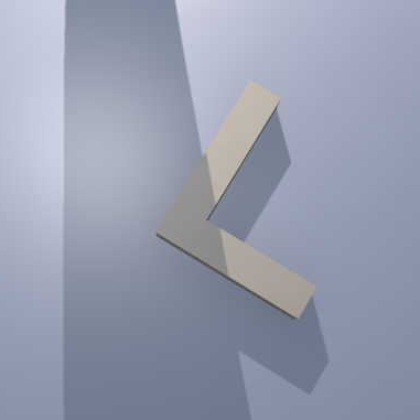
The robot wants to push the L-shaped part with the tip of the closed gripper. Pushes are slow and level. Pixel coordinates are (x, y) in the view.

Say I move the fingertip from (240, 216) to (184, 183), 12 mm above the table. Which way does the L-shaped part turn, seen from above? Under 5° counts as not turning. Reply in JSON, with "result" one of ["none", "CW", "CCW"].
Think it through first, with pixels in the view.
In the view, it goes mostly left.
The center of mass is at (231, 208).
The push's line passes through the center of mass.
Pushing left, through the center of mass, slides it with almost no turn.
Answer: {"result": "none"}
